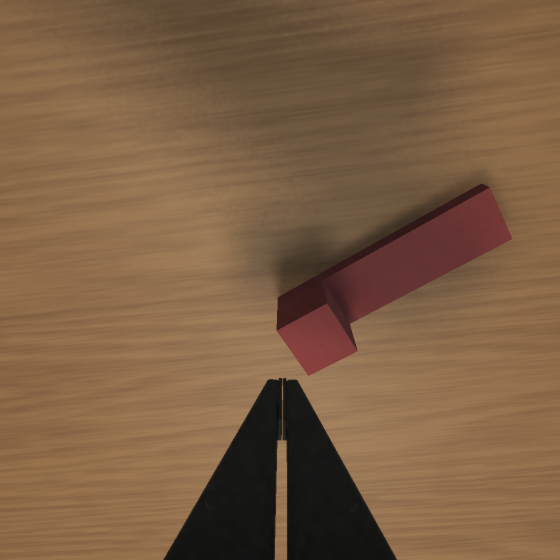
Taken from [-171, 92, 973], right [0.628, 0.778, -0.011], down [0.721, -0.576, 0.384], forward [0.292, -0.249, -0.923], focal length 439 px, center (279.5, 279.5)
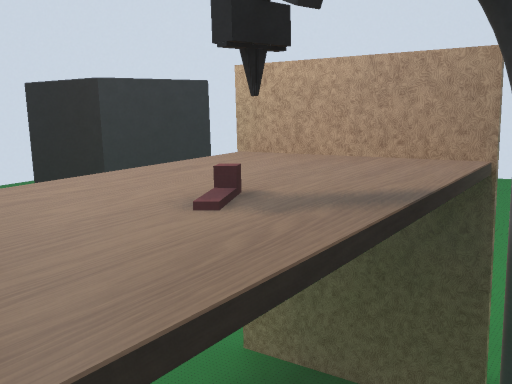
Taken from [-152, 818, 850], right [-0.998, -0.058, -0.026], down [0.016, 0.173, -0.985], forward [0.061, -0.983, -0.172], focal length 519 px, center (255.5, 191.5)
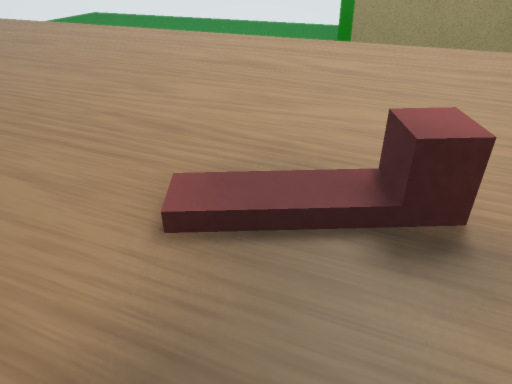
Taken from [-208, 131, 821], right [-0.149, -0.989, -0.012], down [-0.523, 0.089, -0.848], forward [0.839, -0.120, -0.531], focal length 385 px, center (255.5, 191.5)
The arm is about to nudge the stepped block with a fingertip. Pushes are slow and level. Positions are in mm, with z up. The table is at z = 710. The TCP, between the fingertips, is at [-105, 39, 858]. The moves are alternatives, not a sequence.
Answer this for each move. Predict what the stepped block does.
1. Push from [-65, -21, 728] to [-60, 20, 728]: It slides along with almost no turn.
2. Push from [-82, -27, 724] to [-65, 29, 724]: It slides along with almost no turn.
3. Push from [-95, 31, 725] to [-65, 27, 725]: It slides, and turns counterclockwise by about 15° (seen from above).
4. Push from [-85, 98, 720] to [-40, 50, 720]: It slides, and turns clockwise by about 30° (seen from above).
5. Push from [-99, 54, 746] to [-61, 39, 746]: It slides, and turns counterclockwise by about 15° (seen from above).
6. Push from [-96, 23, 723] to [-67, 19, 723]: It slides, and turns counterclockwise by about 15° (seen from above).
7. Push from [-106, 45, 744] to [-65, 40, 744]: It slides, and turns counterclockwise by about 10° (seen from above).
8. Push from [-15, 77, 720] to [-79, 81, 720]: It slides, and turns counterclockwise by about 45° (seen from above).
